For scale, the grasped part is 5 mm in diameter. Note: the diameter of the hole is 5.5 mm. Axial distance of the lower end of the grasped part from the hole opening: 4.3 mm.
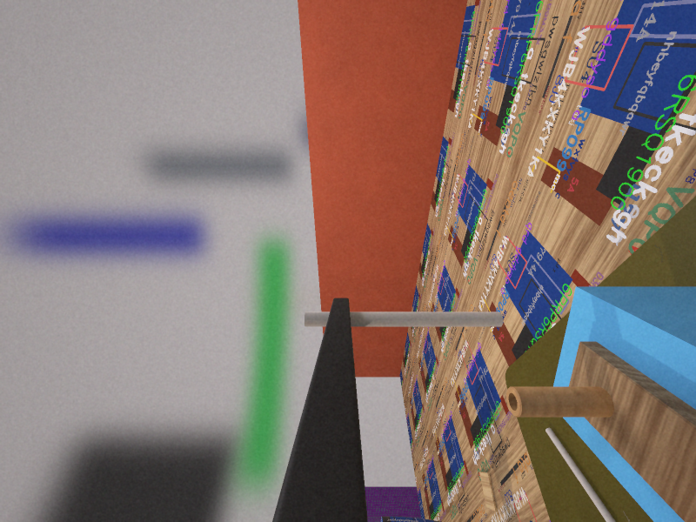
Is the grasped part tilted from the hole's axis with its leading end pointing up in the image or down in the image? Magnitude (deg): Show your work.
Leading end at (499, 319)
50 mm back along its center line: (353, 319)
If it were straight, that would be at (353, 319)
The difference has a component of 0.0 px up in the image
At about 2.94 px/mm, that's 0.0 / 2.94 = 0.0 mm
Its back end leans asin(0.0 / 50) = 0° that way
=> 0°
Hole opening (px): (512, 401)
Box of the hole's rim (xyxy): [508, 392, 517, 410]
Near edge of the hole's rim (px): (517, 402)
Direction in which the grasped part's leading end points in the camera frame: [1.00, 0.00, 0.00]
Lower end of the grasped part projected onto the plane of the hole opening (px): (511, 319)
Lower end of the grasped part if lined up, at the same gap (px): (500, 401)
